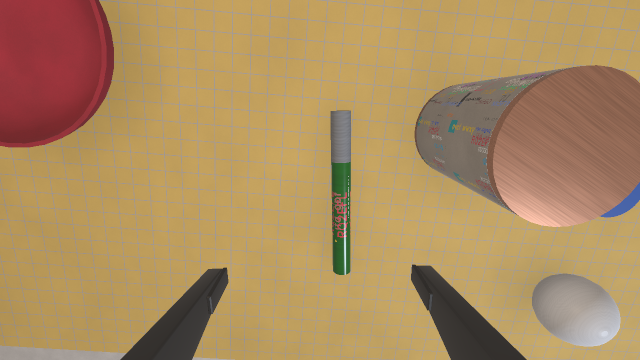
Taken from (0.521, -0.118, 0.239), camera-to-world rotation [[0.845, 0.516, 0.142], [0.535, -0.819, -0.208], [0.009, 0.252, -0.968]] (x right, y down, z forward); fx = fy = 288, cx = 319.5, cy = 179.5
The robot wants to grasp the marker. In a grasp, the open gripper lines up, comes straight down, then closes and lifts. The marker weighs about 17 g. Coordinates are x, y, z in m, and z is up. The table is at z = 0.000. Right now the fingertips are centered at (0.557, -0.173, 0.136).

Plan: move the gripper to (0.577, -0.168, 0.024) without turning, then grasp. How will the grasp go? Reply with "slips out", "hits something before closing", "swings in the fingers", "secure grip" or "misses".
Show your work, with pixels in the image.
Open fingertips: (296, 200) and (390, 199)
Their height above the table: 0.024 m
Way in: clear.
Between the pads: nothing. They close 0.008 m short of it.
Answer: misses

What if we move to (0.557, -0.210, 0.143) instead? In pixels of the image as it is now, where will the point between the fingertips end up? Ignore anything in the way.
(271, 350)

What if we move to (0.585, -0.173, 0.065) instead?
(354, 232)
